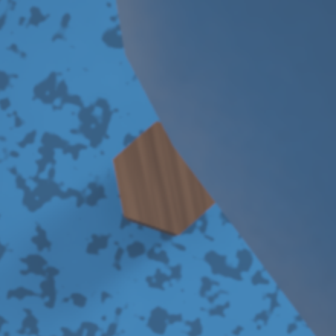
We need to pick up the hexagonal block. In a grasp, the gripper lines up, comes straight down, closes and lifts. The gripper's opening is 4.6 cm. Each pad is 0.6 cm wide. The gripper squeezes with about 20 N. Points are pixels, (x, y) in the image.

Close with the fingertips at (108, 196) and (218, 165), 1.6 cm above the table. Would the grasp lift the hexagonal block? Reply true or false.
true
